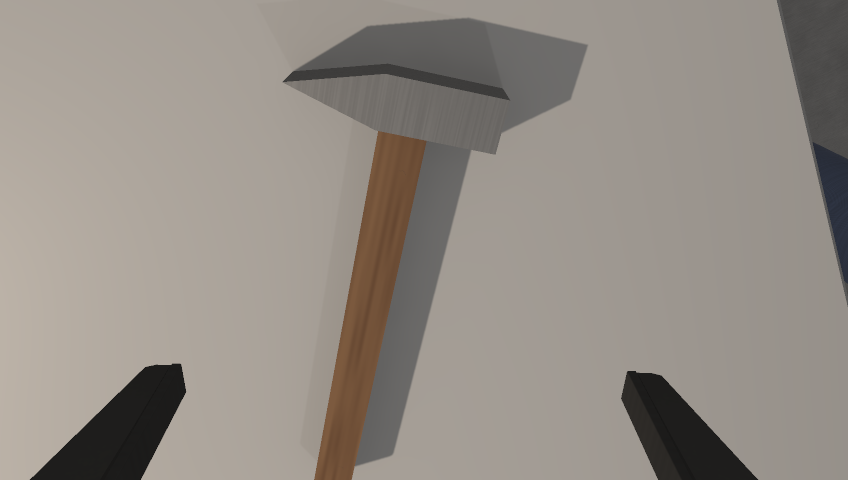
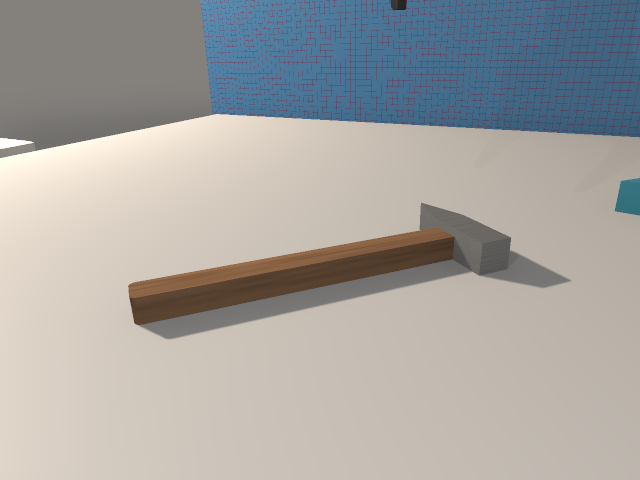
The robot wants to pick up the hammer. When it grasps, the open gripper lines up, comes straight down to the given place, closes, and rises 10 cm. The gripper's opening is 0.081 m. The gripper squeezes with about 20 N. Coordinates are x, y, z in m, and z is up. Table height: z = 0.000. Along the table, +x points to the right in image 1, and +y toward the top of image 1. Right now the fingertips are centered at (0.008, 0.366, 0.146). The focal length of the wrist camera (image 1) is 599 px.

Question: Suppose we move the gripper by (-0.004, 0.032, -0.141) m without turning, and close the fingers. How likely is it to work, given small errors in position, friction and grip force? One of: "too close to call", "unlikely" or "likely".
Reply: unlikely

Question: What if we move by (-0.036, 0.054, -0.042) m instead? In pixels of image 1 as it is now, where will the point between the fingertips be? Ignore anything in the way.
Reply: (230, 41)

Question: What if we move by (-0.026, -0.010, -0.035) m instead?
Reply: (303, 322)
